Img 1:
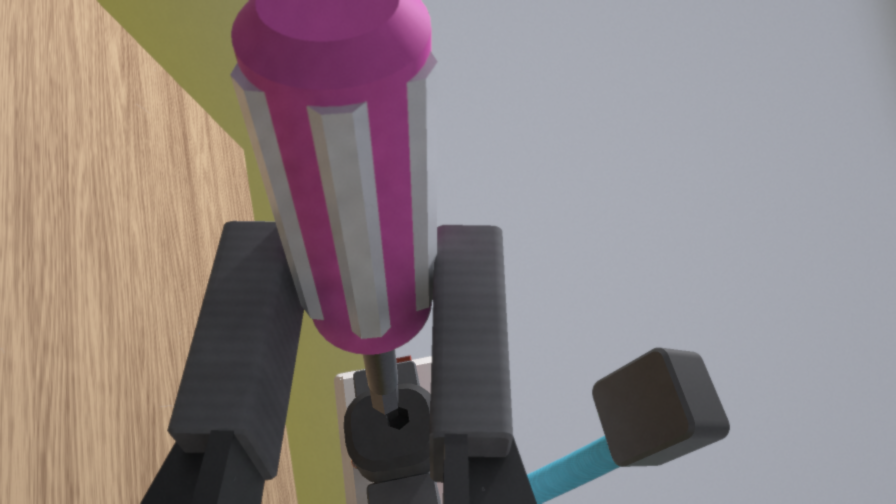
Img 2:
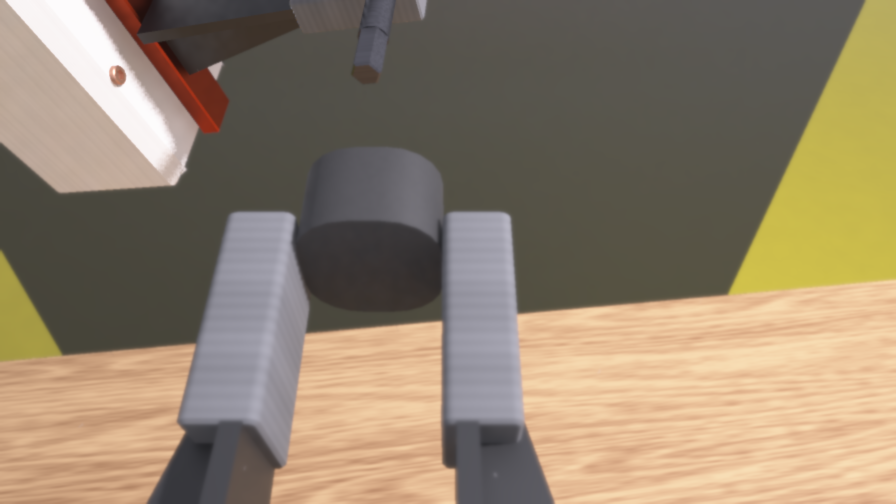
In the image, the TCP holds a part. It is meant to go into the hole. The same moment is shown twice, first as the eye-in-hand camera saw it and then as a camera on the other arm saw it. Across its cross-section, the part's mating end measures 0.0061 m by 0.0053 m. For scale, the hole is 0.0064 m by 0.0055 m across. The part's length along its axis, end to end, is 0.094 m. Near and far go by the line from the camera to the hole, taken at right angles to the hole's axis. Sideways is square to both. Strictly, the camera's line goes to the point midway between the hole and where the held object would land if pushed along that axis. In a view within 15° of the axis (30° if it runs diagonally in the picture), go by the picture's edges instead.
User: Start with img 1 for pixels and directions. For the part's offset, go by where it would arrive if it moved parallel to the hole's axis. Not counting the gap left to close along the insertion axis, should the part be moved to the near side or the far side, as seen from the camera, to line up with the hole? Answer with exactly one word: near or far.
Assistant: far
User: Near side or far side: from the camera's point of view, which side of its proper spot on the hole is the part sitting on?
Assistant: Near side
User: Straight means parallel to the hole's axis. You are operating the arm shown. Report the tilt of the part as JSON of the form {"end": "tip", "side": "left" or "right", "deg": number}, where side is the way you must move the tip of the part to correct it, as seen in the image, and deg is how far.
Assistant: {"end": "tip", "side": "right", "deg": 4.6}
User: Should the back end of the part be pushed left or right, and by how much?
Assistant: Left, 4.6°
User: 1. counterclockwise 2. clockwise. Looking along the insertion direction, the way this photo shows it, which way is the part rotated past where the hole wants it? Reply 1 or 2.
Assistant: 2
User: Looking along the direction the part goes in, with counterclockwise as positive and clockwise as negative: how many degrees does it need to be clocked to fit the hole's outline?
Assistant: 11.2°
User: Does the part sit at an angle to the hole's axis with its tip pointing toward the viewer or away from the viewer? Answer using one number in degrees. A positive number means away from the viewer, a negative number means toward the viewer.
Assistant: -3.6
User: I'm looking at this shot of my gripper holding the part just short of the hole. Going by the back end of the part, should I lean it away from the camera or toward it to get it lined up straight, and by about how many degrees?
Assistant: Toward the camera, 3.6°
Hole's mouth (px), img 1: (397, 417)
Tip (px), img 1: (386, 401)
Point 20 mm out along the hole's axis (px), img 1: (388, 390)
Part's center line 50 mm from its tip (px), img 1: (366, 264)
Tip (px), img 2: (365, 74)
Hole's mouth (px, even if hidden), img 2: (384, 182)
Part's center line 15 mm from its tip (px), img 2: (376, 21)
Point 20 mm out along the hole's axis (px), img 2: (390, 99)
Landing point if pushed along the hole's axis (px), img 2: (353, 184)
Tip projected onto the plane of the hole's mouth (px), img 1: (398, 438)
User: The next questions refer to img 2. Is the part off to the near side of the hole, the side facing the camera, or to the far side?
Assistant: far
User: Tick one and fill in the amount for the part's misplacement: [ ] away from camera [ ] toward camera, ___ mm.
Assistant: Away from camera, 1 mm
